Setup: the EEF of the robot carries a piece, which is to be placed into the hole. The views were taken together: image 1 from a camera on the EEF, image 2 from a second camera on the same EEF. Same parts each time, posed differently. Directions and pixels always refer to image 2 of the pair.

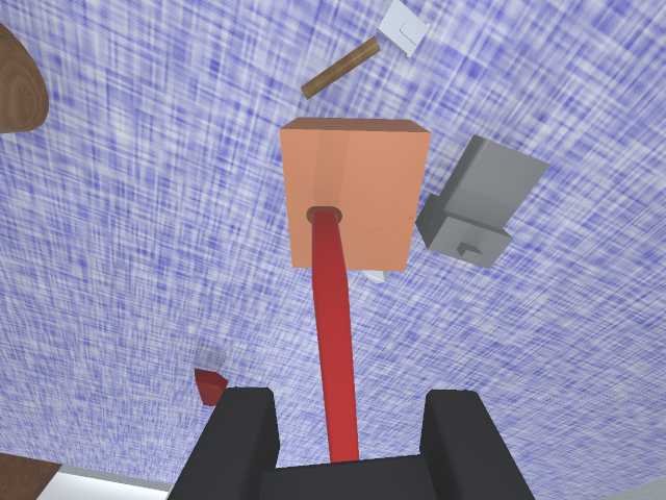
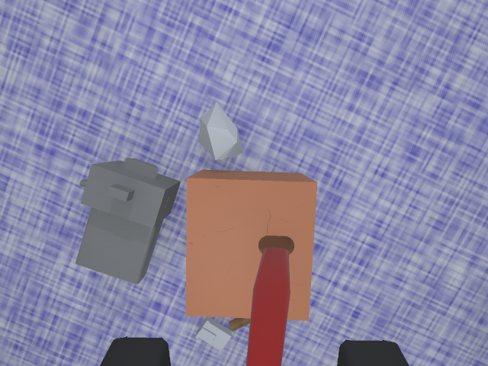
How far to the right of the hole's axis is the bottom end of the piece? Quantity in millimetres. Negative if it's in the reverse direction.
-0.7

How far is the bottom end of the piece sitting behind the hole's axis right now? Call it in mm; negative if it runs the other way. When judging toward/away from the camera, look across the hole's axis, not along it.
2.1

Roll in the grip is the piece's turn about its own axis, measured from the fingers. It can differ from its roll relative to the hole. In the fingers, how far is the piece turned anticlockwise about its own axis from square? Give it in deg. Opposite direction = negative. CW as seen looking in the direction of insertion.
-3

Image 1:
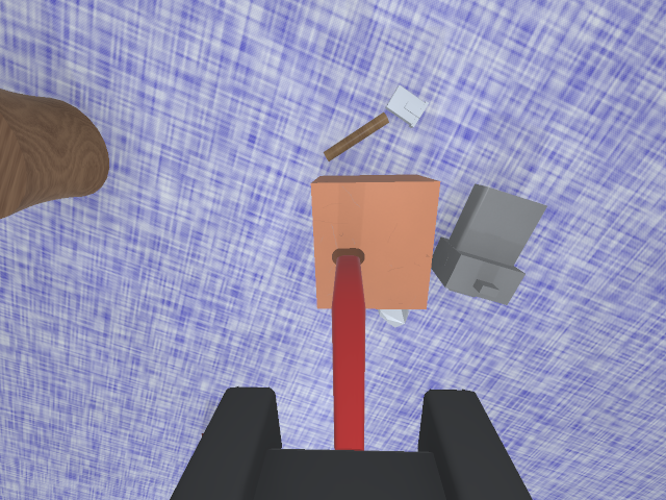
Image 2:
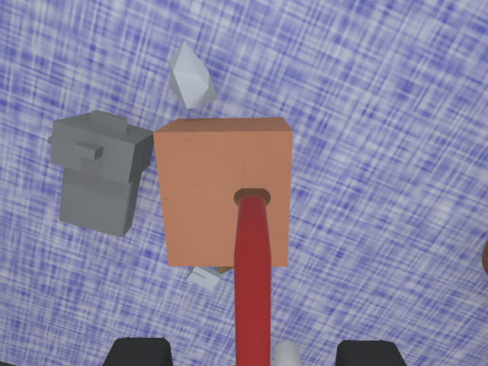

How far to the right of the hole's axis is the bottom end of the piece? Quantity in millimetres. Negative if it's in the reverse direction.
0.0

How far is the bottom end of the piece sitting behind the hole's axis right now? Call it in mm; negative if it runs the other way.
0.0

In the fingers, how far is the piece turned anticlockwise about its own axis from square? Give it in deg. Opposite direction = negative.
0

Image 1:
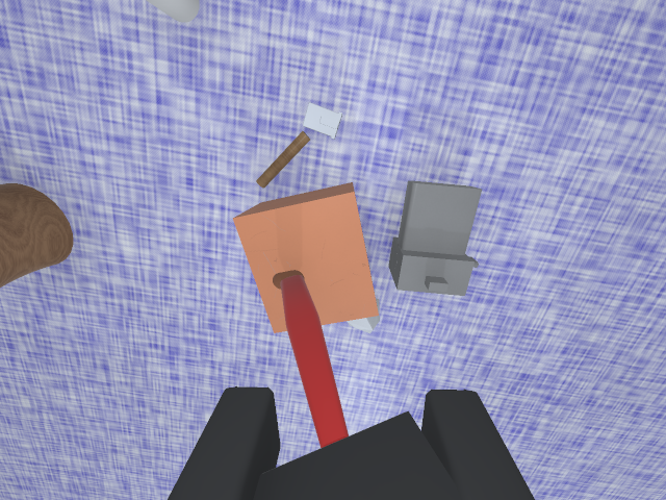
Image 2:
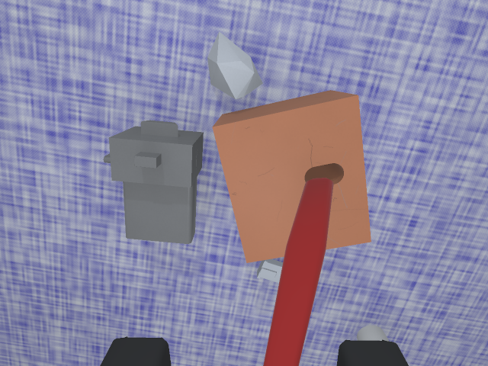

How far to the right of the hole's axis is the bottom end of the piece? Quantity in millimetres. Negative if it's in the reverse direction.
-2.3

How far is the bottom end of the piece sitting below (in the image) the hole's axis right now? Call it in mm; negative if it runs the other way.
1.7

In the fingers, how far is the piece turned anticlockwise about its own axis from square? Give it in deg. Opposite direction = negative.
12
